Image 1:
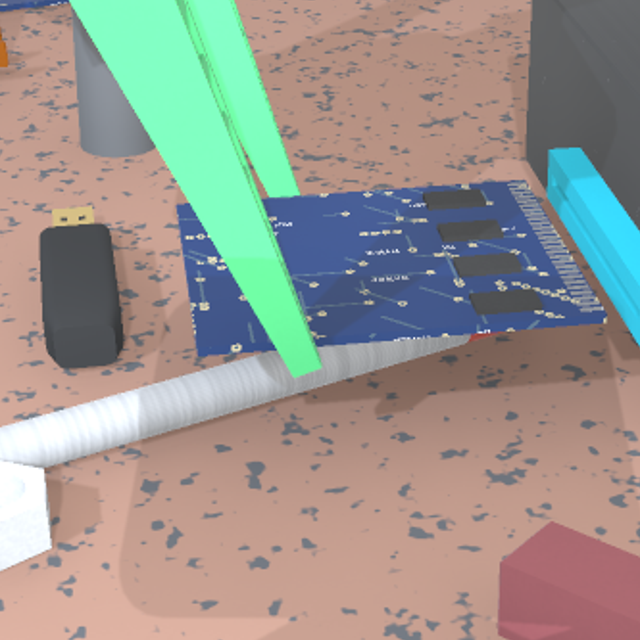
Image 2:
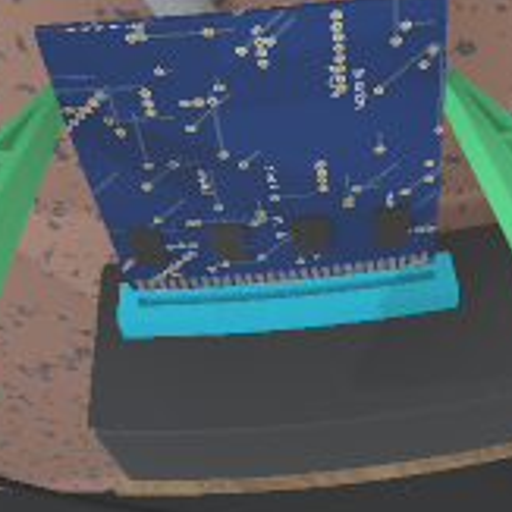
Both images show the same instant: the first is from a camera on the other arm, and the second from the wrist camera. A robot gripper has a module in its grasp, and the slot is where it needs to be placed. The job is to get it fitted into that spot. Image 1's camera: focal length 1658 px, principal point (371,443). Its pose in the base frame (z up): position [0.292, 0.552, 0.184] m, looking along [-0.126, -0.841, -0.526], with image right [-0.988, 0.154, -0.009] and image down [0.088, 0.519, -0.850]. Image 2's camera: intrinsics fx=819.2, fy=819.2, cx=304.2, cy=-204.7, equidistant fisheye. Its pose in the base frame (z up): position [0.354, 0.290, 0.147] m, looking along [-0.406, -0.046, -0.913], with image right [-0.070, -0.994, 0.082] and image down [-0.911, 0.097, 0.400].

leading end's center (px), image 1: (563,245)
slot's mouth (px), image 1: (592,242)
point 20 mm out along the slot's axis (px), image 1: (480,251)
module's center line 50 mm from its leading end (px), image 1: (277,267)
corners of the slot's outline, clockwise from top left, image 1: (553,176), (639,309), (638,321), (552,186)
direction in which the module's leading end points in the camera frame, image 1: [0.99, -0.09, 0.13]
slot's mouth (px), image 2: (285,293)
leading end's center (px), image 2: (282,279)
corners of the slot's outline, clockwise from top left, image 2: (139,297), (431,270), (434,278), (139,306)
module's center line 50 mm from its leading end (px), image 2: (250,95)
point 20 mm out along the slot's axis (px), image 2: (275,235)
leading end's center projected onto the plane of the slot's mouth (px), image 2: (285,293)
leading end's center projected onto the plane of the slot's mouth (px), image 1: (592,243)
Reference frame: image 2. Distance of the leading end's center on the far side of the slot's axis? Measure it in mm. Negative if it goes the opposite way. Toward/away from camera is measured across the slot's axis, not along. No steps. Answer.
0.0
